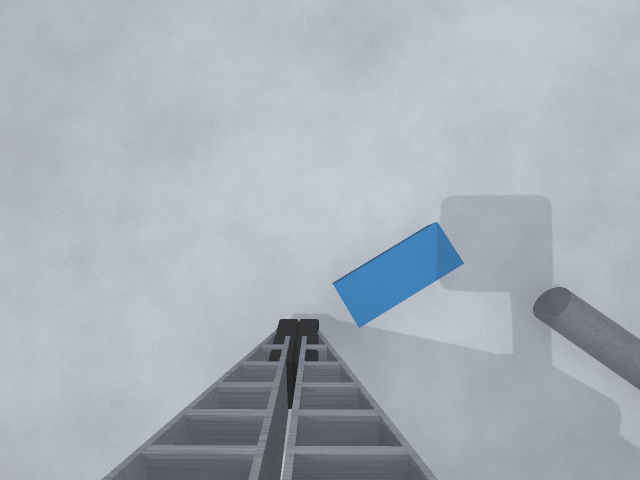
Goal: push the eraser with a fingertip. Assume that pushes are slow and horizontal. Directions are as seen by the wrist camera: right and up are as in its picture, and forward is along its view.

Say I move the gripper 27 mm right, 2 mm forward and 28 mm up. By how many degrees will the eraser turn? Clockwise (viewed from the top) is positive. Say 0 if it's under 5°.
21
